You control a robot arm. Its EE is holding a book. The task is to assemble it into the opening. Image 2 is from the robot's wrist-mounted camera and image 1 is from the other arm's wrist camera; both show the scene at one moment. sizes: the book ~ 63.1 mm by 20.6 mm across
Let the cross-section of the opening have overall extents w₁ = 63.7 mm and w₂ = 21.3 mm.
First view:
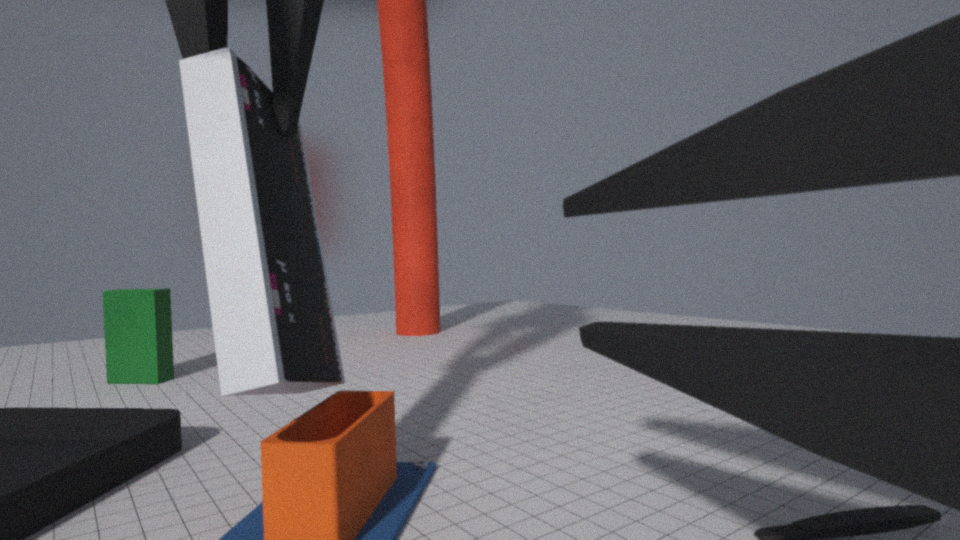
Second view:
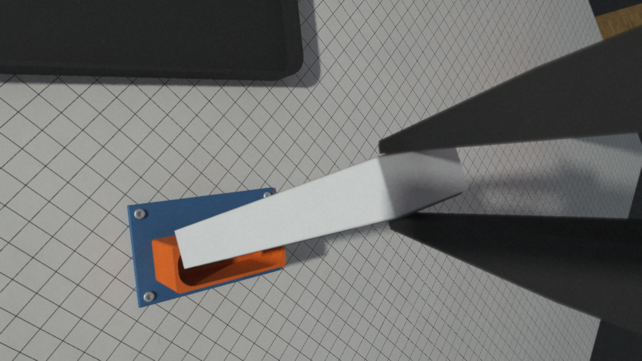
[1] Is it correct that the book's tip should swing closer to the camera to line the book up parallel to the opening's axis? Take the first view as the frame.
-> no
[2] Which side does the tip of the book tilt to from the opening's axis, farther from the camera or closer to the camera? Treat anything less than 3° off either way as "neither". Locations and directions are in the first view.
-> closer
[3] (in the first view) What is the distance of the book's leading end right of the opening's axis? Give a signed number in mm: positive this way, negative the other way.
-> -15.1
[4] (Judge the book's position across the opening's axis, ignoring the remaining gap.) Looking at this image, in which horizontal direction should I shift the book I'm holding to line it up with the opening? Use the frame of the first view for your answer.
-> To the right.
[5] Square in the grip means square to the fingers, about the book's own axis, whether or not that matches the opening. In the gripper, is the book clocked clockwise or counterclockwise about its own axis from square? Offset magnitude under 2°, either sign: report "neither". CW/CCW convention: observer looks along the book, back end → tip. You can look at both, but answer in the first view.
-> clockwise
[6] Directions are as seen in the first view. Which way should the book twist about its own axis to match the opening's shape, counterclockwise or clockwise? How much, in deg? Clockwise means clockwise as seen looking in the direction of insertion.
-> clockwise, 3°
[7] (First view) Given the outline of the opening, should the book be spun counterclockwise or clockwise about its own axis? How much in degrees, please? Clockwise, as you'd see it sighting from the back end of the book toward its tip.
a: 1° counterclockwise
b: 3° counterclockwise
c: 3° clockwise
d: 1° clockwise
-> c
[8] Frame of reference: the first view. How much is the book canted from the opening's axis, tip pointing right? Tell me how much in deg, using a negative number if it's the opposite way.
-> 7
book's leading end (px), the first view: (292, 388)
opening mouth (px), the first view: (336, 413)
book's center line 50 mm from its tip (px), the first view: (272, 257)
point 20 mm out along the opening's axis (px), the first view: (335, 359)
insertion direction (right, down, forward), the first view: [0.02, 1.00, 0.04]
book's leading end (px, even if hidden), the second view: (231, 235)
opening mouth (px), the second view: (234, 256)
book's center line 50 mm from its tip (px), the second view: (296, 215)
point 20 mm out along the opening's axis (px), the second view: (251, 261)
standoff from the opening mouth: 10.2 mm
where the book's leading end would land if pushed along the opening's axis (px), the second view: (223, 233)
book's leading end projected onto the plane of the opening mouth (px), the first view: (293, 416)
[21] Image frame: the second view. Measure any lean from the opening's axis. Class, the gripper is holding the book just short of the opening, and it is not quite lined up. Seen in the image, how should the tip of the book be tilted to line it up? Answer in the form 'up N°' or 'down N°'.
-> up 17°
